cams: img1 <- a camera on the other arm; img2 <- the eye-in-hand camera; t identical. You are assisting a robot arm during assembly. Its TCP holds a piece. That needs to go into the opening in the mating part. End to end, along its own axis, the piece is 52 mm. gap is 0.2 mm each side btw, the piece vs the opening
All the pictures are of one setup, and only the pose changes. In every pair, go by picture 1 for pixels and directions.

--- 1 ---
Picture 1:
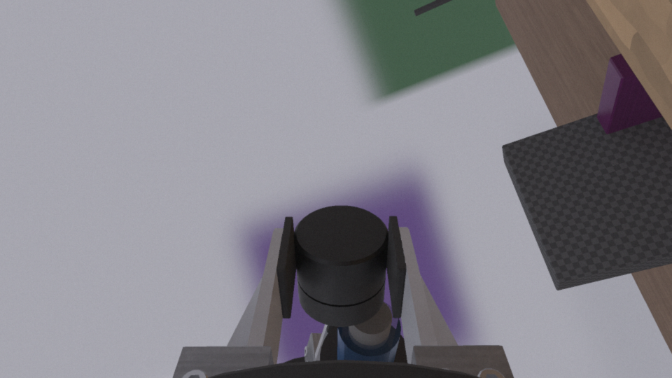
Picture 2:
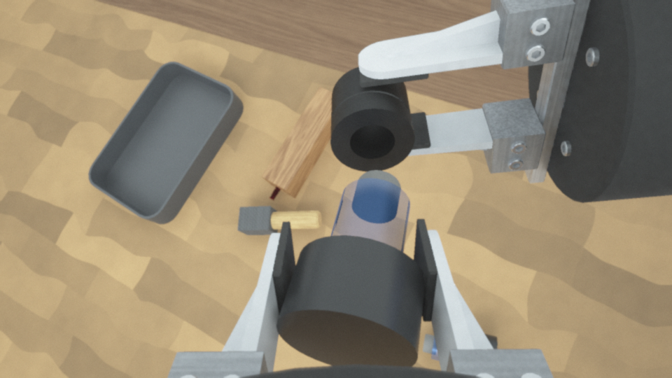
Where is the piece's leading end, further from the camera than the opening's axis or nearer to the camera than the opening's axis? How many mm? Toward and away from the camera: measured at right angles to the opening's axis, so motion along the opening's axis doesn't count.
0.2 mm nearer

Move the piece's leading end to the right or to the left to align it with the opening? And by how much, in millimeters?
9.3 mm left

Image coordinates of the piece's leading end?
(370, 314)

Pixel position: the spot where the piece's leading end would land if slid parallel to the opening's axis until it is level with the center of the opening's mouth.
(371, 293)

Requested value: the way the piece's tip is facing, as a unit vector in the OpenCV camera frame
[0.01, -0.70, -0.71]

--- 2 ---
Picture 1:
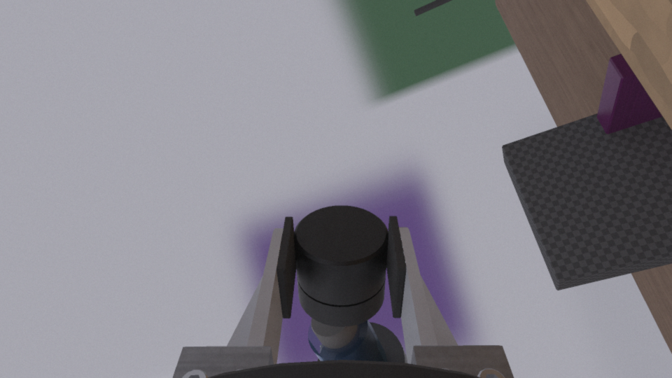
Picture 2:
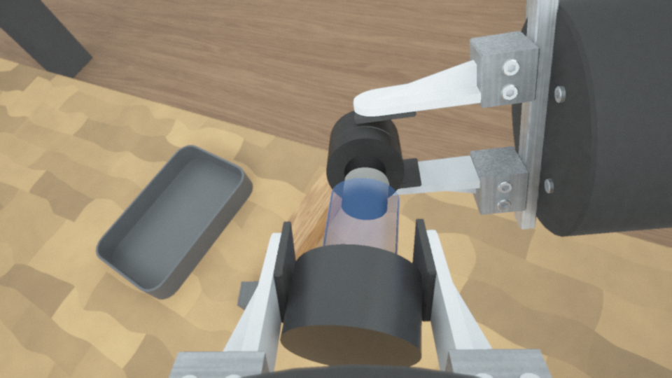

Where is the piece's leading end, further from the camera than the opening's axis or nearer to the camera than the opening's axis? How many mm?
0.8 mm nearer

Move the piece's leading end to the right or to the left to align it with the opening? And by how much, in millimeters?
3.7 mm right

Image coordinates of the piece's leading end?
(330, 317)

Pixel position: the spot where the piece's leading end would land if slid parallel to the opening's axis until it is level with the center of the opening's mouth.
(329, 294)

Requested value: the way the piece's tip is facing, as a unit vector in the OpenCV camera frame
[-0.32, -0.71, -0.62]

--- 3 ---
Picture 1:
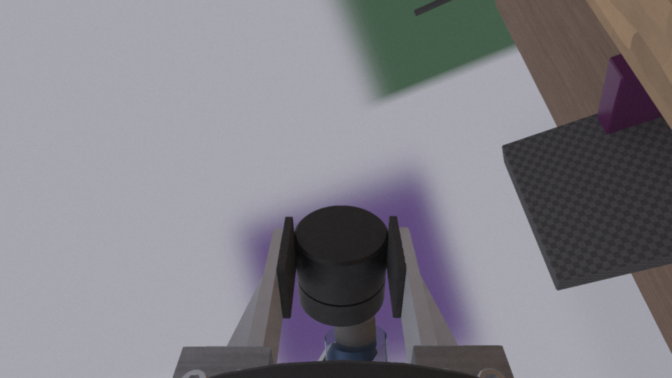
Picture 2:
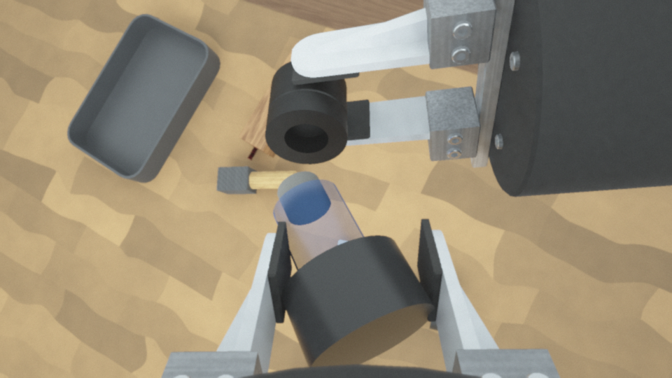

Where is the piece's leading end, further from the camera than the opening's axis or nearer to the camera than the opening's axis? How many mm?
3.3 mm further

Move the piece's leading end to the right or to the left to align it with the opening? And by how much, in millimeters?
4.2 mm left

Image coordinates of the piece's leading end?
(354, 316)

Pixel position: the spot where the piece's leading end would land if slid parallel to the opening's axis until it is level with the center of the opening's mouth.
(355, 284)

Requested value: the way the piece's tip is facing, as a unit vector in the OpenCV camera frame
[-0.06, -0.99, -0.15]

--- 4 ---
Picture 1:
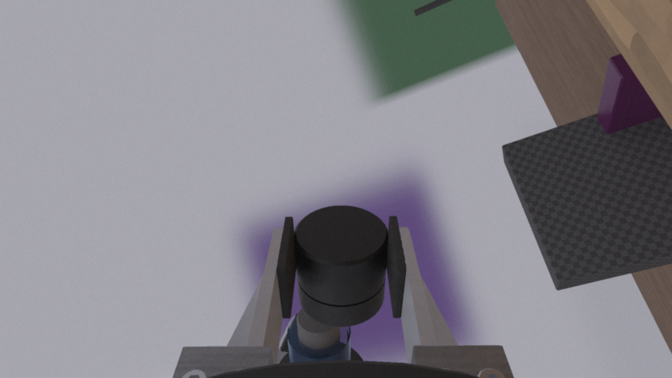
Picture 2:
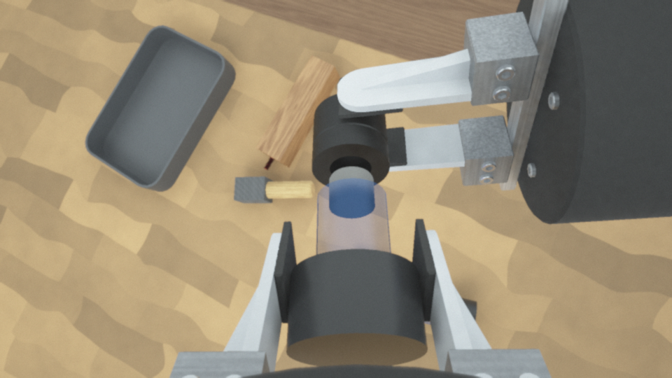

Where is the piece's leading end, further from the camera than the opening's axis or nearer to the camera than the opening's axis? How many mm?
0.9 mm nearer

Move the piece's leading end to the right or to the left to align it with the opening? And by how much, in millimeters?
7.5 mm right

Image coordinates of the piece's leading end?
(318, 316)

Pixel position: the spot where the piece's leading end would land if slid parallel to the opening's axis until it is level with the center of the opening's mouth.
(317, 295)

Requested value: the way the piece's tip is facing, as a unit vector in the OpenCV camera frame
[-0.01, -0.84, -0.54]
